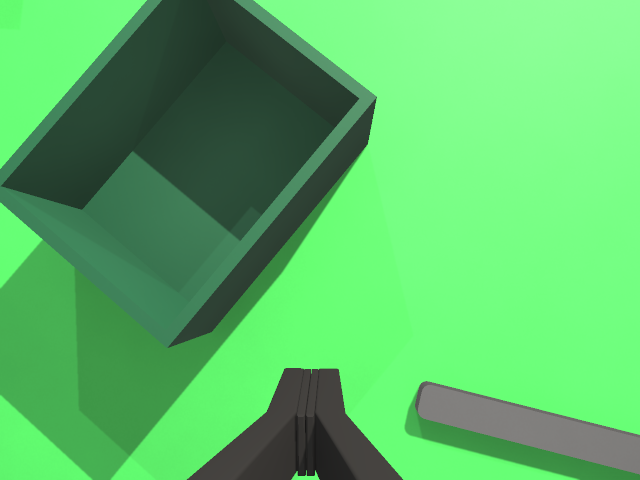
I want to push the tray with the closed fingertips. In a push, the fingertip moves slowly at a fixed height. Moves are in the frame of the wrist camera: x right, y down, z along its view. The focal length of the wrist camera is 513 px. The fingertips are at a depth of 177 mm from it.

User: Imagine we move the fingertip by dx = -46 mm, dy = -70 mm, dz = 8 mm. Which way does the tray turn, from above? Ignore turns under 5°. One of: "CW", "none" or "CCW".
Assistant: CW

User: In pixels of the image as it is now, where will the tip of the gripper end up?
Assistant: [183, 192]

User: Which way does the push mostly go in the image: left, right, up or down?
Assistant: up

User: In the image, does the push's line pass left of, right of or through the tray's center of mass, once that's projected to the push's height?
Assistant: Left of it

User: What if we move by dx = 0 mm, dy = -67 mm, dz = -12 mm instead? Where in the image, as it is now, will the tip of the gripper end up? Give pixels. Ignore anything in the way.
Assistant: [311, 196]
